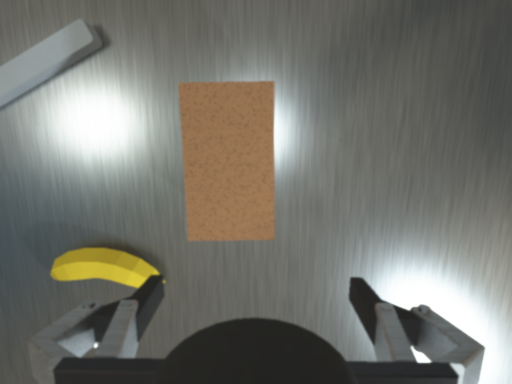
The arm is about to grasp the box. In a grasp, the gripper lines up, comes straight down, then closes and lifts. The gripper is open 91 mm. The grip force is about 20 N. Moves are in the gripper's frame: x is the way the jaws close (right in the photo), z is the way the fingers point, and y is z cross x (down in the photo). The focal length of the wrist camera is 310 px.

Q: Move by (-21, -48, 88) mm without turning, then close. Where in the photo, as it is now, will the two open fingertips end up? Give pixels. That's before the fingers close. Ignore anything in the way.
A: (167, 165) and (291, 166)

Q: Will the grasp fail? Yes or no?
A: No
